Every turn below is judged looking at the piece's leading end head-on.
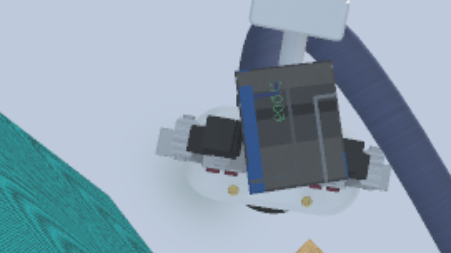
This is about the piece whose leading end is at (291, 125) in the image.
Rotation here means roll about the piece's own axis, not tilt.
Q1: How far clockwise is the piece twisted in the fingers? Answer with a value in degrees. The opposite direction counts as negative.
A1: -18
